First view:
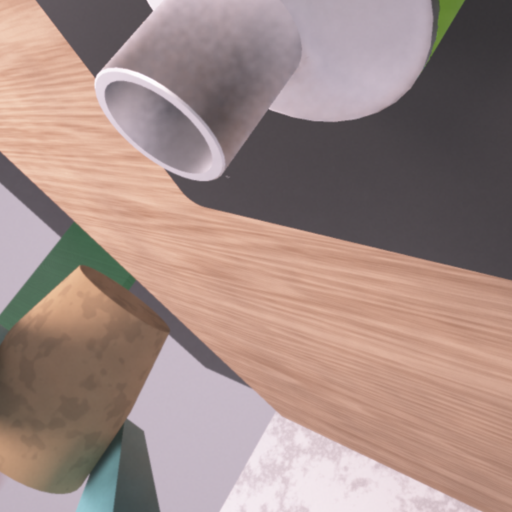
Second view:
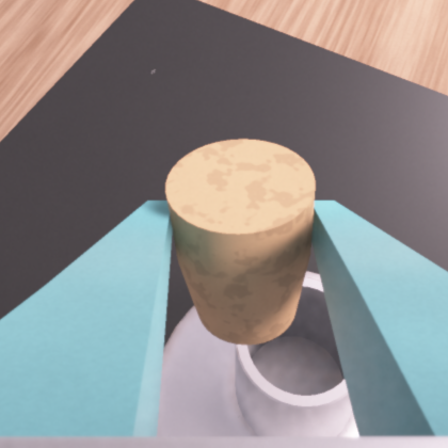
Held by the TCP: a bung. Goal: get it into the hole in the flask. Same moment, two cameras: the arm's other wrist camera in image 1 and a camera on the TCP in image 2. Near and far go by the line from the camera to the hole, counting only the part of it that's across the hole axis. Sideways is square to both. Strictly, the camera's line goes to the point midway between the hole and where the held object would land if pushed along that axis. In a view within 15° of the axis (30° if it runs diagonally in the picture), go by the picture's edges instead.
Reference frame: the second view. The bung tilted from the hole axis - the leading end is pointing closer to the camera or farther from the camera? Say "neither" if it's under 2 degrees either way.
Closer
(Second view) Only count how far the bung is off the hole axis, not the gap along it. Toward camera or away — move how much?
8.1 mm away from the camera.
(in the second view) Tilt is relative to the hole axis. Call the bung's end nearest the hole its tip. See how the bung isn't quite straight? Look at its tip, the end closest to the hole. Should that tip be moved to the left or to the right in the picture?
Left
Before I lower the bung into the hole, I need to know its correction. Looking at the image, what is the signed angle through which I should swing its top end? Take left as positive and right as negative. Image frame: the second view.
-5°
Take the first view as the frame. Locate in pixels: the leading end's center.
(125, 298)
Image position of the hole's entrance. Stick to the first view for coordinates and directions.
(157, 130)
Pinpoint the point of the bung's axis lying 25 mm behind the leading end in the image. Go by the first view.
(37, 415)
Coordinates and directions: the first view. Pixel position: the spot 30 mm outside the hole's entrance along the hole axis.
(62, 250)
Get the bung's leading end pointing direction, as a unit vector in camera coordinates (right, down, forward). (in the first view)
[0.60, -0.80, 0.04]
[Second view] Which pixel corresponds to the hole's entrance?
(301, 337)
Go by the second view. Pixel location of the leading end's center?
(246, 304)
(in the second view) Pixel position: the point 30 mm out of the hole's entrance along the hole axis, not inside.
(310, 276)
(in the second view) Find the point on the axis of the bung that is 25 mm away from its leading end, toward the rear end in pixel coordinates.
(241, 203)
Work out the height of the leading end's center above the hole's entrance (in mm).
31.3 mm
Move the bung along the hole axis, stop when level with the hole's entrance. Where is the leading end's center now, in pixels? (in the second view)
(245, 365)
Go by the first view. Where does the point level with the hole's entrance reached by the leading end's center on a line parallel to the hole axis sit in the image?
(220, 165)
